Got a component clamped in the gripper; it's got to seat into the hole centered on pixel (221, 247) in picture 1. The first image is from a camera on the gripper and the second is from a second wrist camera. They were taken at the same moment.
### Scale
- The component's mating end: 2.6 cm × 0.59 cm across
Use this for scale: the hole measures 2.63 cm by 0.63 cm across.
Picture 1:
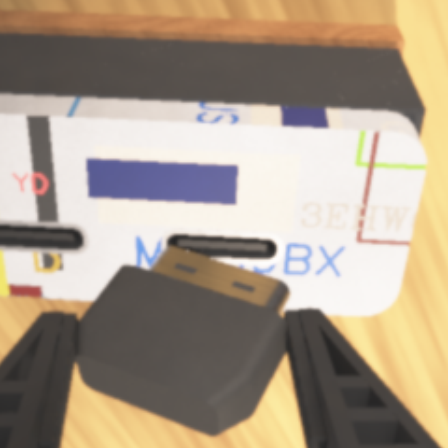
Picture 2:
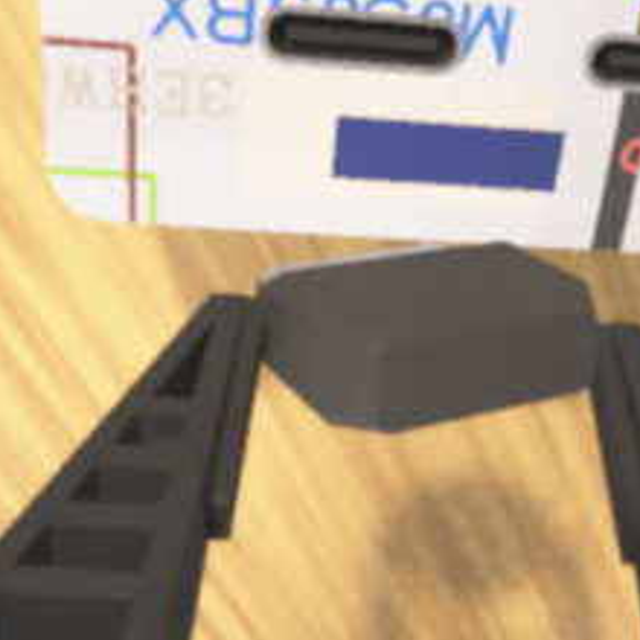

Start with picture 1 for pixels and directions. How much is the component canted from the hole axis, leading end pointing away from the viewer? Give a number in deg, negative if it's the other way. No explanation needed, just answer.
-13
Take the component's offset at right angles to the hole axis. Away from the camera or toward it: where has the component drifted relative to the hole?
Toward it
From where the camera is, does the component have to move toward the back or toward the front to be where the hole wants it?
back
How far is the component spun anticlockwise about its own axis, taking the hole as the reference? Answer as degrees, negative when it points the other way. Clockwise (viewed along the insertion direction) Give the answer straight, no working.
1
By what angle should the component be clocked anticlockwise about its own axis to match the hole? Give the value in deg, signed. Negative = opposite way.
-1
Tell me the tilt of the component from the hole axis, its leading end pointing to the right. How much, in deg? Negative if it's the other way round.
23
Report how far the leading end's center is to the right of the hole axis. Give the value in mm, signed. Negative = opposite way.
1.0
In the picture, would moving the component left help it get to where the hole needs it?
Yes
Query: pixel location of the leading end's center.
(225, 272)
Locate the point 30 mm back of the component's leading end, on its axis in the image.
(146, 394)
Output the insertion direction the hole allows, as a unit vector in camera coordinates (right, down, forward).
[0.07, -0.59, 0.81]
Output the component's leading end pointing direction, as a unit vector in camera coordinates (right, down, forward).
[0.45, -0.67, 0.59]
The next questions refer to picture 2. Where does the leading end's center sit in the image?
(356, 277)
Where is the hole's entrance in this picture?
(363, 40)
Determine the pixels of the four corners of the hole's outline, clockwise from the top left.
(268, 10), (459, 26), (453, 69), (265, 54)
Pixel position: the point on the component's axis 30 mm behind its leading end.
(490, 368)
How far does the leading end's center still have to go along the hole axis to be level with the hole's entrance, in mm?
35.6 mm
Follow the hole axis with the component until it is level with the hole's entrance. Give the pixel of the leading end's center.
(344, 152)
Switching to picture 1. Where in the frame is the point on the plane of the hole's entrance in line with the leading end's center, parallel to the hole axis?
(230, 182)
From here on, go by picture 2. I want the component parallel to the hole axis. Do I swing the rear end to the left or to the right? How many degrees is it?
left, 25 deg
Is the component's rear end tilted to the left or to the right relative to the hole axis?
right
